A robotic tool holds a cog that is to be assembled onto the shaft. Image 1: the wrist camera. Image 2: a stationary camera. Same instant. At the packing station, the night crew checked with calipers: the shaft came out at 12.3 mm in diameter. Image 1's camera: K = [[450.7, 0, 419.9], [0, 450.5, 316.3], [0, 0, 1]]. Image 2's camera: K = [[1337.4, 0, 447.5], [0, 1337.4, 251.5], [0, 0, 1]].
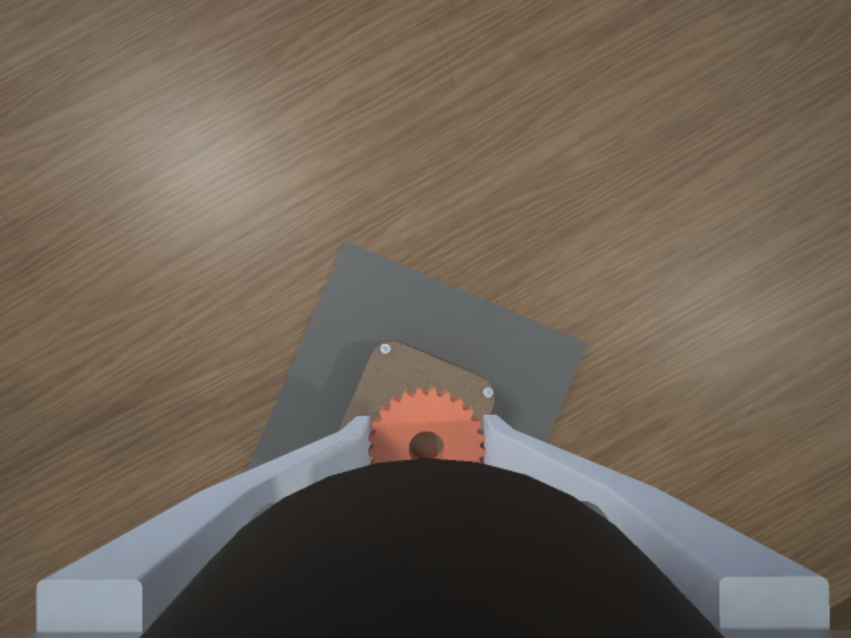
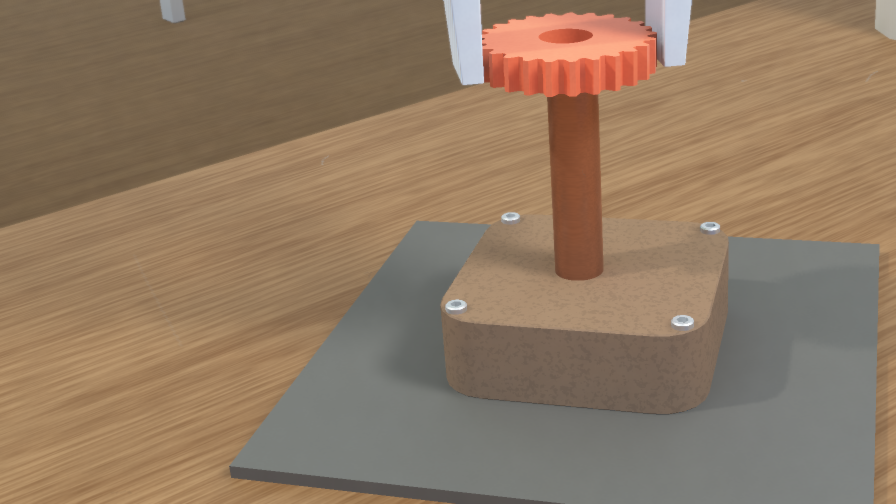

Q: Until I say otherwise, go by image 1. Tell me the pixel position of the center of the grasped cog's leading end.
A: [426, 443]
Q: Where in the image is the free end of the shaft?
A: [421, 450]
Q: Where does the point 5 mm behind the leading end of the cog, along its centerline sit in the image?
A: [426, 446]
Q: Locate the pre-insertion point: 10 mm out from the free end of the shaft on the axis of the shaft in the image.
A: [421, 458]
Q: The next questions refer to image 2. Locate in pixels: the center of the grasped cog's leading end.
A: [566, 68]
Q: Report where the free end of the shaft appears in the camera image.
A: [571, 69]
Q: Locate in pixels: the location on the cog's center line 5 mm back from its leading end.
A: [565, 48]
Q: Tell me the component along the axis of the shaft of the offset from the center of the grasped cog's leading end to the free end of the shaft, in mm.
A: 1
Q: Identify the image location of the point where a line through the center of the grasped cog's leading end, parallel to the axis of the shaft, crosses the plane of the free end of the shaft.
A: [566, 74]
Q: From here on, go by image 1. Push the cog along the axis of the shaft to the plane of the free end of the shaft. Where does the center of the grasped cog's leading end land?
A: [426, 442]
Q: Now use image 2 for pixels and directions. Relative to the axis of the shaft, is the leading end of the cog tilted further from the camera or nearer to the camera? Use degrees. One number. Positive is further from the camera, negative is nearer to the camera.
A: 0
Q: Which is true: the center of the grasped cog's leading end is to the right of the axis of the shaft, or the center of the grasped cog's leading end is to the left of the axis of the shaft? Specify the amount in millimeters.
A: 1 mm left
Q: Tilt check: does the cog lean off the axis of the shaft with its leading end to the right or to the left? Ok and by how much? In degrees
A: 1° left
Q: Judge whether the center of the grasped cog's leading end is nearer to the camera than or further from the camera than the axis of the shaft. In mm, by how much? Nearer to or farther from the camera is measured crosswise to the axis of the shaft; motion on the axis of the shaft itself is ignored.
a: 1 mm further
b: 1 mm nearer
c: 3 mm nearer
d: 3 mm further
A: c
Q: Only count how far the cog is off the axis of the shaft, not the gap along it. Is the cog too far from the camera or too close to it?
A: Too close to the camera, by 3 mm.
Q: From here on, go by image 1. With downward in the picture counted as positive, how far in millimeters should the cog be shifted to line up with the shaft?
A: +3 mm
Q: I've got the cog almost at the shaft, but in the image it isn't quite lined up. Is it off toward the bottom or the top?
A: top
